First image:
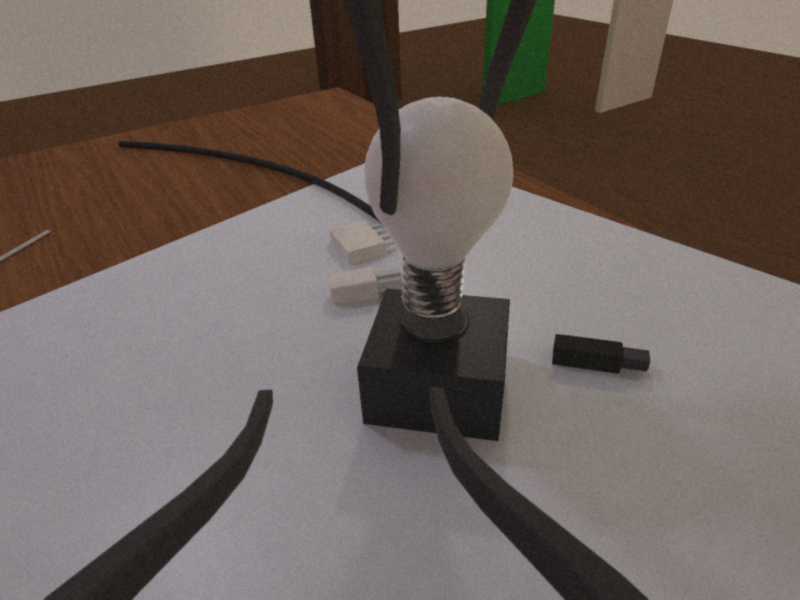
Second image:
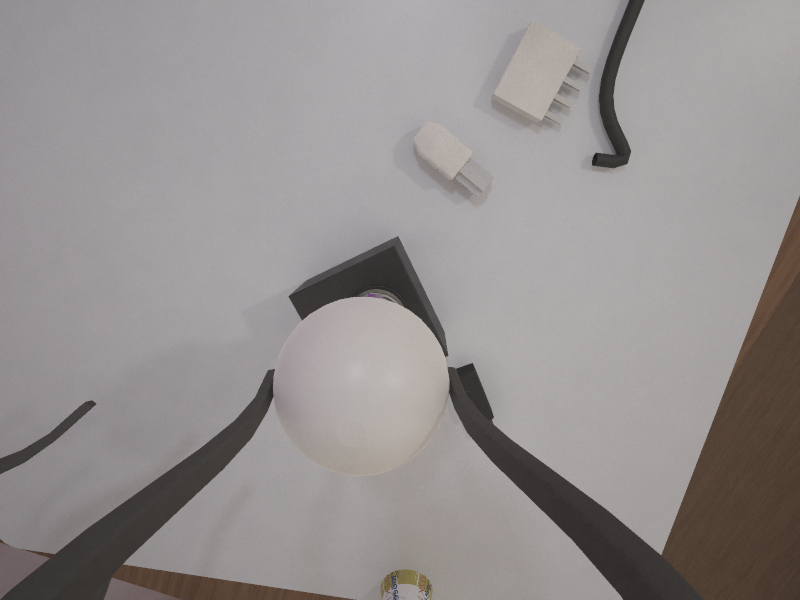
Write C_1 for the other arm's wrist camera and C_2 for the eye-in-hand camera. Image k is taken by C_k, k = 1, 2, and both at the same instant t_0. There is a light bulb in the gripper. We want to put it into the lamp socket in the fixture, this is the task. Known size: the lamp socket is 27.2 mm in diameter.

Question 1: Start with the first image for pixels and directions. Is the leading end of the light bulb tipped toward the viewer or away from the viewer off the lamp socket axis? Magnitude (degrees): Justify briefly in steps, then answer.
Leading end at [431, 302]
50 mm back along its center line: [436, 196]
If it were straight, that would be at [431, 195]
The difference has a component of 0.1 px toward the viewer
At about 1.18 px/mm, that's 0.1 / 1.18 = 0.1 mm
Its tail end leans asin(0.1 / 50) = 0° that way
Answer: 0 degrees

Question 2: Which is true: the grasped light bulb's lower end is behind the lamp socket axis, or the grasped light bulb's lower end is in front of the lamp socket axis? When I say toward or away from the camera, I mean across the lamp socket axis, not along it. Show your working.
The first image: leading end at [431, 302], lamp socket at [434, 319]
The second image: leading end at [376, 319], lamp socket at [377, 317]
Let g be the gap along the axis, d the offset away from the first image's camera, and s the offset to the right in the first image
s ≈ -1.3 mm
In the first image it looks 7.2 mm out along the axis: 0.78 g + 0.62 d = 7.2
In the second image it looks 0.7 mm out along the axis: 0.32 g - 0.74 d + 0.59 s = 0.7
Solving: g = 8.0 mm, d = 1.5 mm
Answer: Behind

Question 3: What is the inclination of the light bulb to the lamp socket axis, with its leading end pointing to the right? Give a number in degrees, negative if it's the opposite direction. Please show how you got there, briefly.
Leading end at [431, 302]
50 mm back along its center line: [436, 196]
If it were straight, that would be at [431, 195]
The difference has a component of 5.6 px to the right
At about 2.66 px/mm, that's 5.6 / 2.66 = 2.1 mm
Its tail end leans asin(2.1 / 50) = 2° that way, so its leading end points to the left
Answer: -2
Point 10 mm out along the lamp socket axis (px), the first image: [434, 300]
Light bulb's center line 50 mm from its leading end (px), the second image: [365, 370]
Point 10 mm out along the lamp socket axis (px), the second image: [374, 324]
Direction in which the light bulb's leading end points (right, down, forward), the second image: [0.02, -0.30, 0.95]
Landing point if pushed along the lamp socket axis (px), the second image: [378, 313]
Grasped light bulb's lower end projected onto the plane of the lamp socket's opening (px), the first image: [431, 316]

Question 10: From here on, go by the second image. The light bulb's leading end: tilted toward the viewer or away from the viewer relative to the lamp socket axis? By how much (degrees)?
Toward, 2 degrees
